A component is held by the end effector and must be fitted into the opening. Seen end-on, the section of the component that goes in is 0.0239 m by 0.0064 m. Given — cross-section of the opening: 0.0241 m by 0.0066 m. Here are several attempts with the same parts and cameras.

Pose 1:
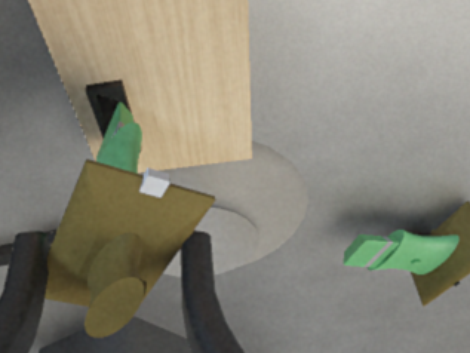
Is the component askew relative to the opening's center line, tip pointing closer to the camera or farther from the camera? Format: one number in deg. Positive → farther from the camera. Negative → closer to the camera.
7
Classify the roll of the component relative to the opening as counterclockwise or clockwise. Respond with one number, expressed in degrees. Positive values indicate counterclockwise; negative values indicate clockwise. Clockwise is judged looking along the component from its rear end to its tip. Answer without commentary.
-34
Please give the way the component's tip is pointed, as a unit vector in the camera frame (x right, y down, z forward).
[-0.05, -0.75, 0.66]
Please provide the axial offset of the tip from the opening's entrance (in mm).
1.8 mm

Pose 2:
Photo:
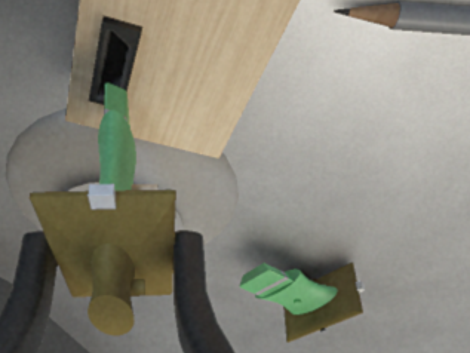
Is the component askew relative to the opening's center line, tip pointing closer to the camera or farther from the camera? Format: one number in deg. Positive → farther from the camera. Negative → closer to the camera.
-4
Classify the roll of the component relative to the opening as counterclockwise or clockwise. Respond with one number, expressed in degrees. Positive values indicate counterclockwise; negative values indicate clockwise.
15
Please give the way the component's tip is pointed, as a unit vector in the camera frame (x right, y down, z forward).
[-0.02, -0.86, 0.51]
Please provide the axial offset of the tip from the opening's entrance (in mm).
5.7 mm

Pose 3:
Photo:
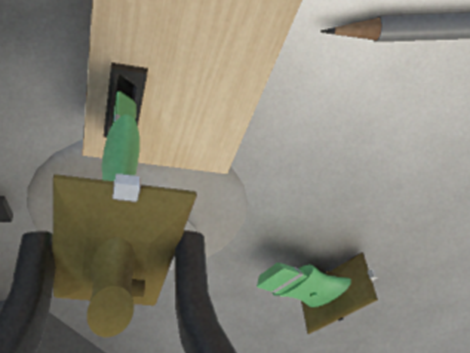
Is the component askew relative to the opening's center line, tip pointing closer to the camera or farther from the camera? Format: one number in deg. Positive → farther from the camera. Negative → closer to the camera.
0
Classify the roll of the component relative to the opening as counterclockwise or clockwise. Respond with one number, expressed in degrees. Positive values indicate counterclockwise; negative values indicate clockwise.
0
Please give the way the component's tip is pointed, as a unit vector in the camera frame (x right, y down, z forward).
[0.00, -0.81, 0.59]
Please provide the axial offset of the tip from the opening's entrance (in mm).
6.8 mm

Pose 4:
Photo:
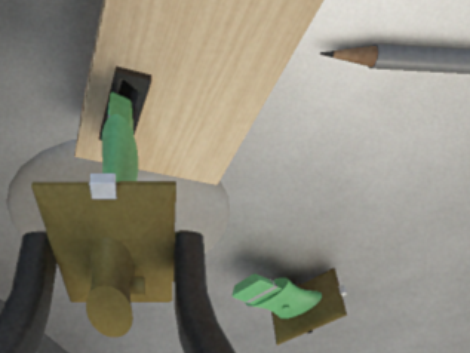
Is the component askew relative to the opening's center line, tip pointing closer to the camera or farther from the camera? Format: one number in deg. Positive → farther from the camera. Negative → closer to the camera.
0
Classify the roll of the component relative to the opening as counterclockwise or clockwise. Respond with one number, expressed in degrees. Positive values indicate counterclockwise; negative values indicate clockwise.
16
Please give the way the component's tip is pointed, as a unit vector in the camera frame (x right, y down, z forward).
[0.00, -0.81, 0.59]
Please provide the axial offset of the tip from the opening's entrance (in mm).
4.2 mm

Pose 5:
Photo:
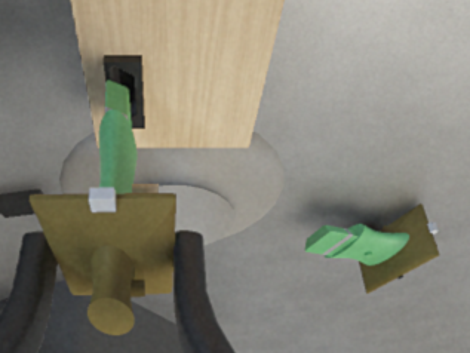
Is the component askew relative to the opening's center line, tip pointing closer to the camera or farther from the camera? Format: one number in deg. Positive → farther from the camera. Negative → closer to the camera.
-1
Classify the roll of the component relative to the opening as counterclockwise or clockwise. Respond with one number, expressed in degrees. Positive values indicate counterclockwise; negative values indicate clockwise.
0
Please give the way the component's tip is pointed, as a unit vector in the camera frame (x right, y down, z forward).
[-0.01, -0.87, 0.49]
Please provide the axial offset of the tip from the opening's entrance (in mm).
5.7 mm

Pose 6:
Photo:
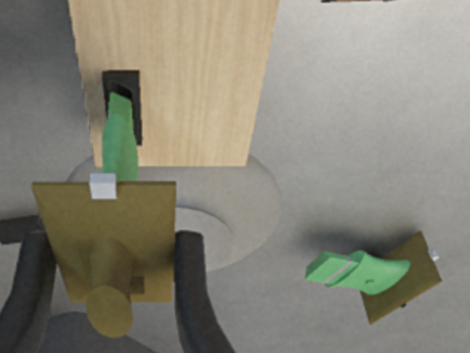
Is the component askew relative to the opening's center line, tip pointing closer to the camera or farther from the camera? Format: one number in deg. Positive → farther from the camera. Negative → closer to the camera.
0
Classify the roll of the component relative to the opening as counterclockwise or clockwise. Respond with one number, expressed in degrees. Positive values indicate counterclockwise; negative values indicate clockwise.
0
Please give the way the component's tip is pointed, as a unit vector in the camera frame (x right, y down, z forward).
[0.00, -0.81, 0.59]
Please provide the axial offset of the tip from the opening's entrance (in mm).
3.6 mm

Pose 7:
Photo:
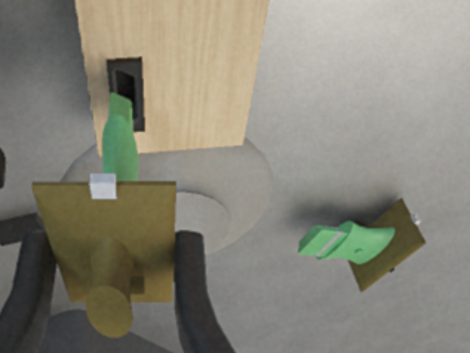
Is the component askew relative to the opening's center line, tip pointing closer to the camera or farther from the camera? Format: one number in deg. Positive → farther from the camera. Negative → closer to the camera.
0
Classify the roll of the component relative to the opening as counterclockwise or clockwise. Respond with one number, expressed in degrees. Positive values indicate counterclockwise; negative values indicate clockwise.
0
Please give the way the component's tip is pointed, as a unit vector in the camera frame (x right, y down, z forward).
[0.00, -0.81, 0.59]
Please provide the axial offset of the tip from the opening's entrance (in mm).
11.4 mm

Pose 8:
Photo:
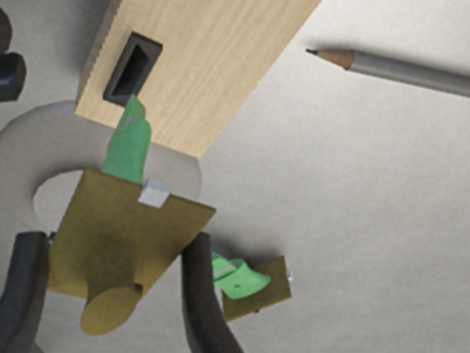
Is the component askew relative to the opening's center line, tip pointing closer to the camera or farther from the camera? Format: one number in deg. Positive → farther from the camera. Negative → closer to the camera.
1
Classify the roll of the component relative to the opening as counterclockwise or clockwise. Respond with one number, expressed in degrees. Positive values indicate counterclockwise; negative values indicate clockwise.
2
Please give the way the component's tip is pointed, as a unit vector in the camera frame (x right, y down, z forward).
[0.03, -0.80, 0.60]
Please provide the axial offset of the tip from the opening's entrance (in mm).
25.3 mm
